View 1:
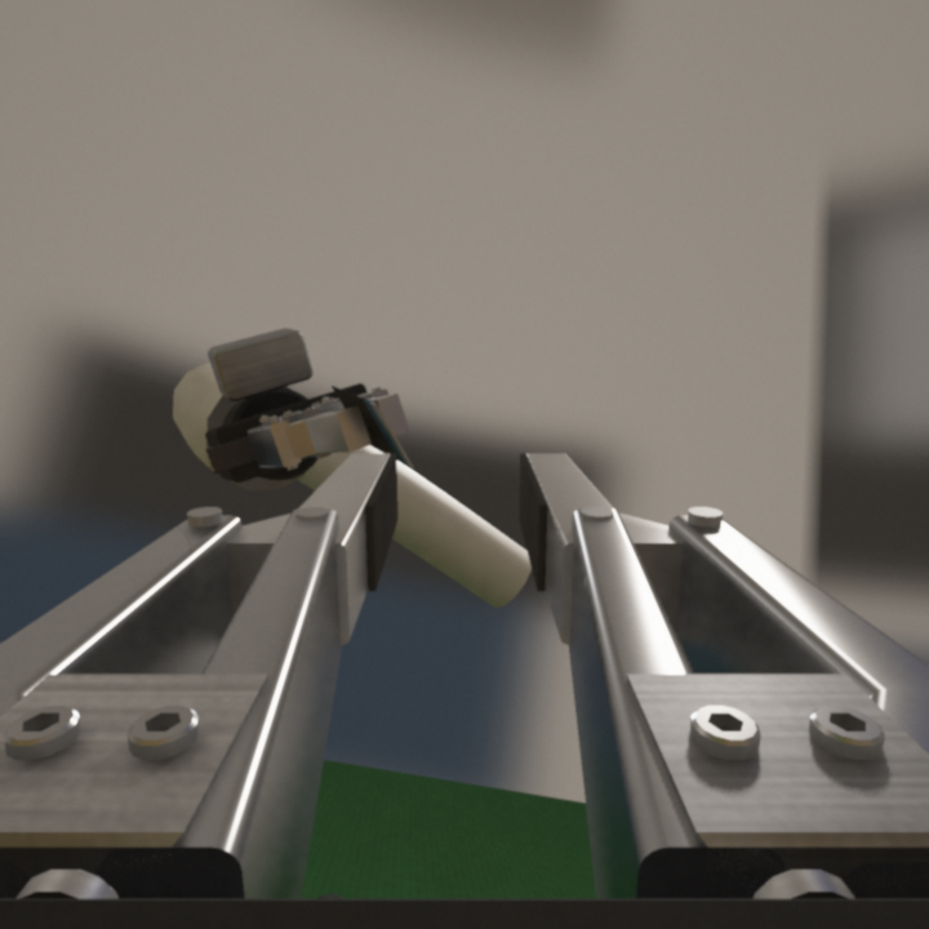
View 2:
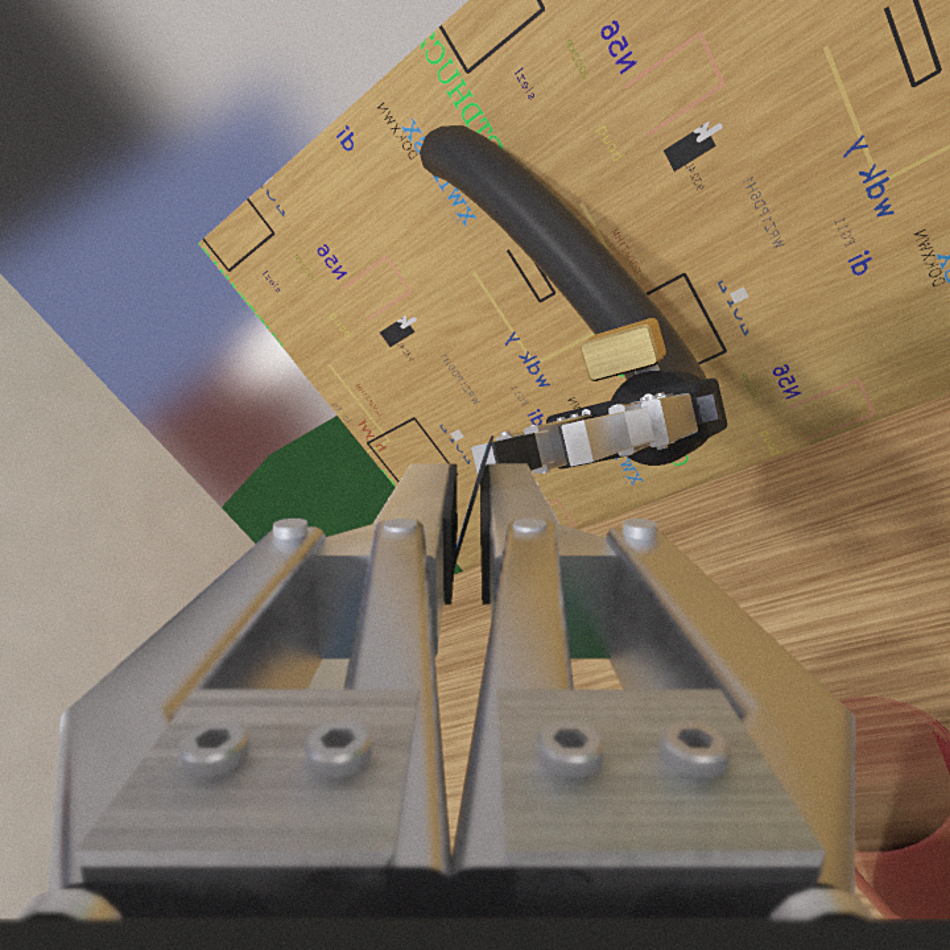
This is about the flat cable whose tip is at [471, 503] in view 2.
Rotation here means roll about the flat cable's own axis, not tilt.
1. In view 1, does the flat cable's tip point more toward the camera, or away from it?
toward

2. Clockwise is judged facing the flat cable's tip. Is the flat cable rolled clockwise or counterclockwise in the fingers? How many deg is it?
counterclockwise, 17 degrees

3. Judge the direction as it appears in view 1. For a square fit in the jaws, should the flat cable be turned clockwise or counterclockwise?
clockwise

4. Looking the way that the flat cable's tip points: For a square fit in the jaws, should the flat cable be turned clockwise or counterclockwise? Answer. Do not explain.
counterclockwise
